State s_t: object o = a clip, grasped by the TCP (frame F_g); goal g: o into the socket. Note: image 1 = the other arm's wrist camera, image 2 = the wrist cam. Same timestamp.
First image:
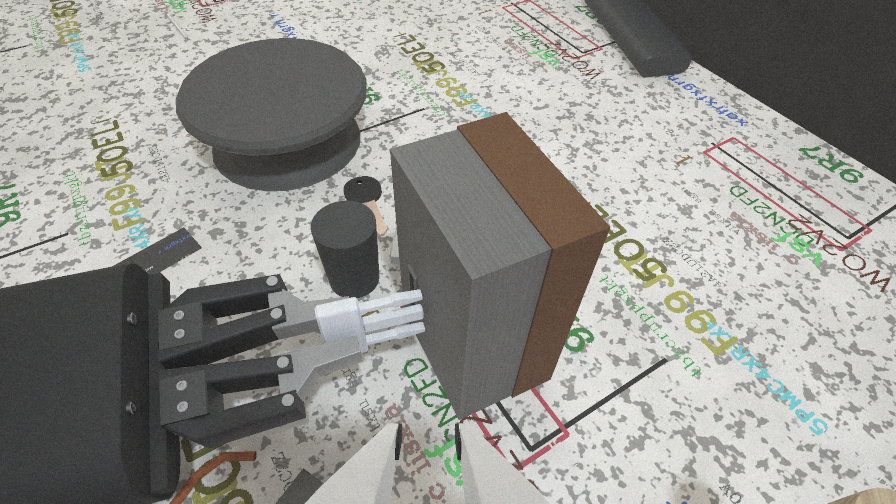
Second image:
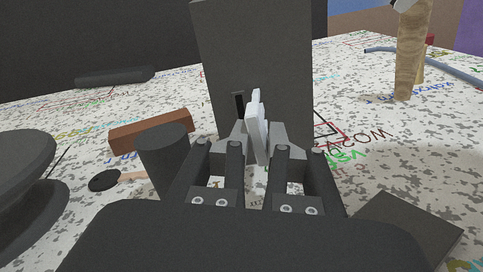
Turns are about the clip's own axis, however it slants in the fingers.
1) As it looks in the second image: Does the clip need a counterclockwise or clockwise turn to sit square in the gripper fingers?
Clockwise
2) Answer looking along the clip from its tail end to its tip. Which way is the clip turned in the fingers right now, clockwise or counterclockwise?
Counterclockwise
